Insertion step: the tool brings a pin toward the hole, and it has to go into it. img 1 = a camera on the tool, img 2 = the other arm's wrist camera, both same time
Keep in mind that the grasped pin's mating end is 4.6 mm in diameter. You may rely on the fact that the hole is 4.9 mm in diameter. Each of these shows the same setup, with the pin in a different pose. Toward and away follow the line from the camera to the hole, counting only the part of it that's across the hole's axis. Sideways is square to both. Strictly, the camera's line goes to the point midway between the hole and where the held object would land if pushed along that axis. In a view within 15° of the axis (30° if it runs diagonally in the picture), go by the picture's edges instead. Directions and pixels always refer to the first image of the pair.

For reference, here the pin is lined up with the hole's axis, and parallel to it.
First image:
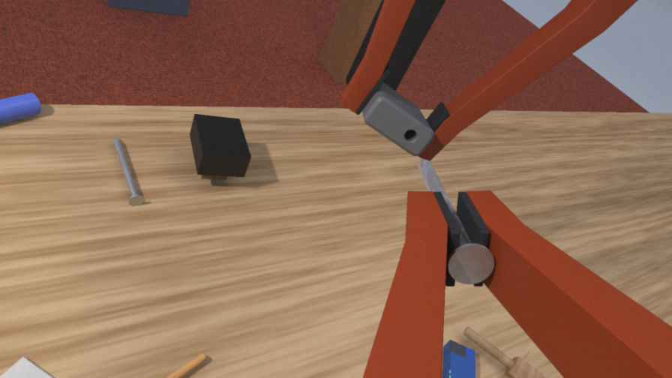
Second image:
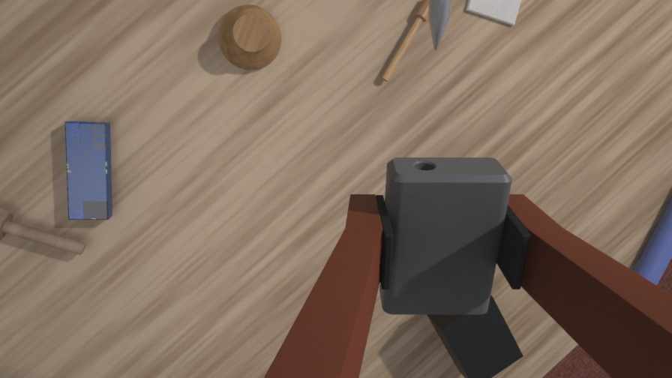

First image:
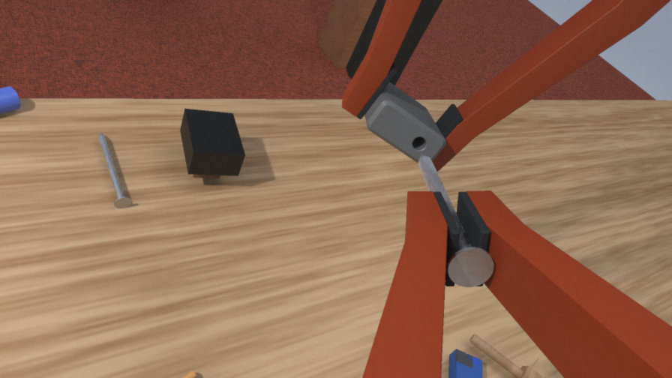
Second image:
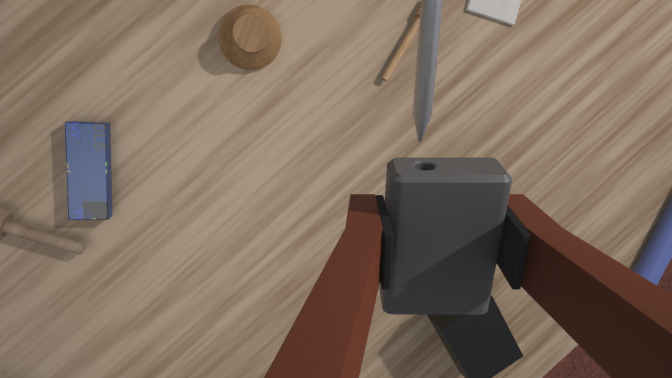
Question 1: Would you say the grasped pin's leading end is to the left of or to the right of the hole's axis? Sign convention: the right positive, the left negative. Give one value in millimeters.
-1
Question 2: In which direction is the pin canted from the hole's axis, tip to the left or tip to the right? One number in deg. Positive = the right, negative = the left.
0
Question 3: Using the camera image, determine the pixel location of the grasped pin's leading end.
(421, 155)
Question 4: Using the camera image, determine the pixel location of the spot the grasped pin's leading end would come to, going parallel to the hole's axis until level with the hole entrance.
(419, 149)
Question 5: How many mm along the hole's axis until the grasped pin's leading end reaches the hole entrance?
6 mm

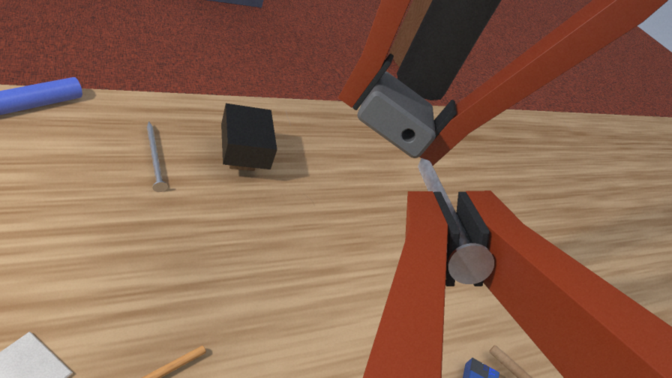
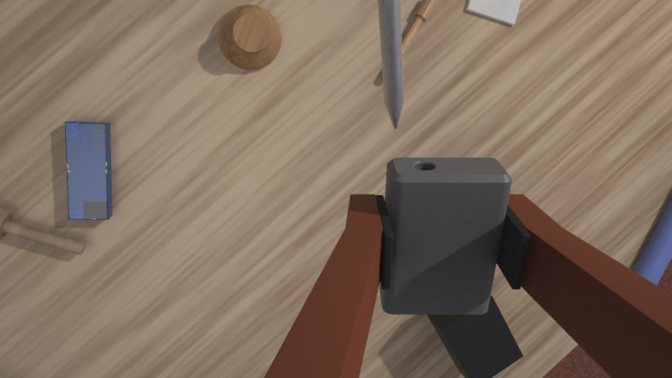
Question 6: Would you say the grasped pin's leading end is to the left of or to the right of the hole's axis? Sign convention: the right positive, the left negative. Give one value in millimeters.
5
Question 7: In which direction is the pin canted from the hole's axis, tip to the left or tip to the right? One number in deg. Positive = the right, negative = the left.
-9
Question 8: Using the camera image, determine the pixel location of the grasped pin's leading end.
(421, 159)
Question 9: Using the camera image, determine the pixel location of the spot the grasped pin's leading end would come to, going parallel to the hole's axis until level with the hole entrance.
(421, 150)
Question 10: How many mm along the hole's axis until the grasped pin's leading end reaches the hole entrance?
9 mm

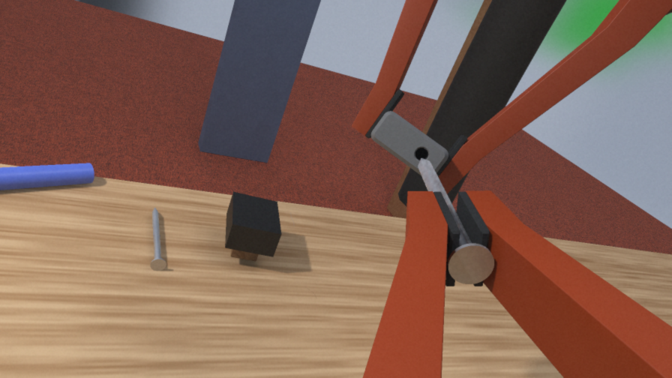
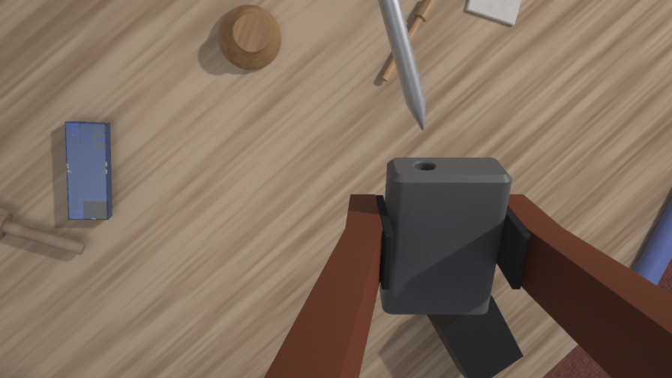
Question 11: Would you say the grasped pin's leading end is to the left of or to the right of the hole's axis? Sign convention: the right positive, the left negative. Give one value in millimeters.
0
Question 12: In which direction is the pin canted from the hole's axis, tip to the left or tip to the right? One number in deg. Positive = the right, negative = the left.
-8
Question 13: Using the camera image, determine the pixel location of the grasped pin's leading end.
(421, 159)
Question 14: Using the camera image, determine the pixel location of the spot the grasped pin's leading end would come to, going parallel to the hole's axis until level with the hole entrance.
(421, 158)
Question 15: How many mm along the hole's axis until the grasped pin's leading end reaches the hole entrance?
9 mm

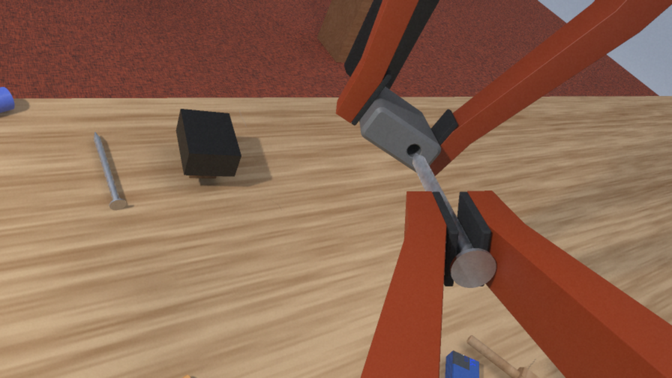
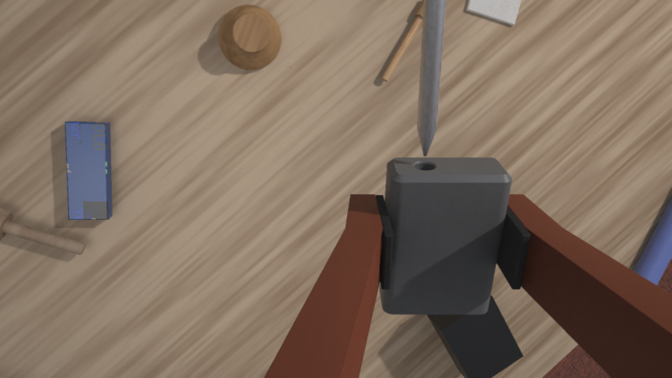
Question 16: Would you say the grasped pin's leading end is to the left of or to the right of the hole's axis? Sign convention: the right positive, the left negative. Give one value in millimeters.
0
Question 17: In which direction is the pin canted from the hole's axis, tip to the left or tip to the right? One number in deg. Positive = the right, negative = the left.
-2
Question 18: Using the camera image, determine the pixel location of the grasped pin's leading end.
(415, 154)
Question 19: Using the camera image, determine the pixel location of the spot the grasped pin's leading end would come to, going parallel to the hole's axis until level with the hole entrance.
(414, 151)
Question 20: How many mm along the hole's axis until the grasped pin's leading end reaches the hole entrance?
3 mm
